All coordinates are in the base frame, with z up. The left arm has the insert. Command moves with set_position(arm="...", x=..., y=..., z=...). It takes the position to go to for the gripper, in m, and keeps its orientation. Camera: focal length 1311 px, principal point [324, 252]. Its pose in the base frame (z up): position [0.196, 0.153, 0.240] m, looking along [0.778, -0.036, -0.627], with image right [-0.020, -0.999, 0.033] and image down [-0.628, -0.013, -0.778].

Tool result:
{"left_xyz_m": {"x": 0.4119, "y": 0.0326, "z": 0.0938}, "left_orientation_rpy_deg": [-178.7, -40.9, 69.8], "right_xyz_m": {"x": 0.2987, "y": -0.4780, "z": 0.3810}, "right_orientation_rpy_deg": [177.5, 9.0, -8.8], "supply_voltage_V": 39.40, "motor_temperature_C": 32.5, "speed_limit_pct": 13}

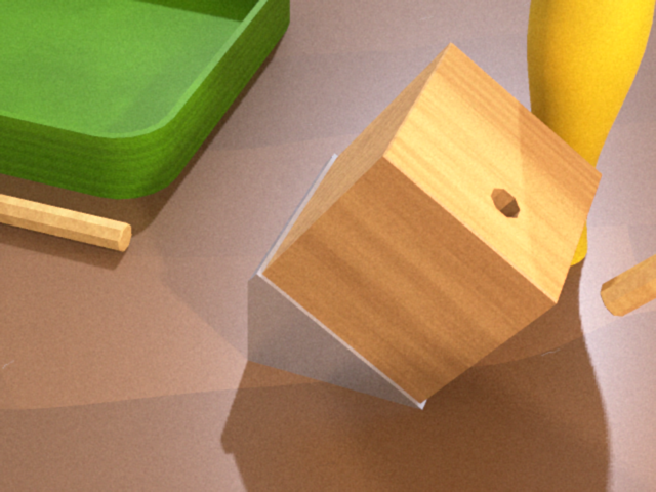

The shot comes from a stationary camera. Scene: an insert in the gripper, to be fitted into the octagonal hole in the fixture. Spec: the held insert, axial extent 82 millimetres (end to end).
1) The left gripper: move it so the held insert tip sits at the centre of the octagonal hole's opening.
set_position(arm="left", x=0.4304, y=0.0564, z=0.1080)
